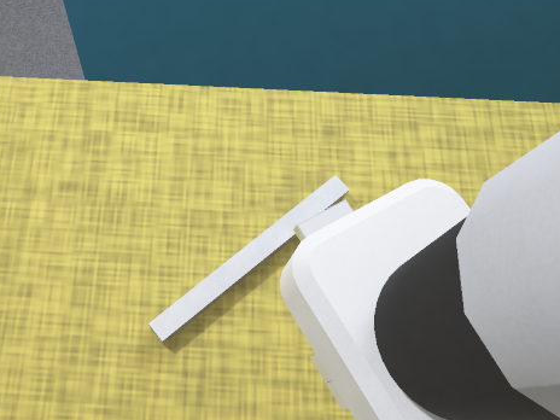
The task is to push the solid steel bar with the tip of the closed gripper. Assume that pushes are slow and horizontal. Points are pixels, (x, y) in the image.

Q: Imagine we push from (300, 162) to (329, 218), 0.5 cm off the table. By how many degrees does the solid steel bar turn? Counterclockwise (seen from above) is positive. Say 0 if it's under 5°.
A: -17
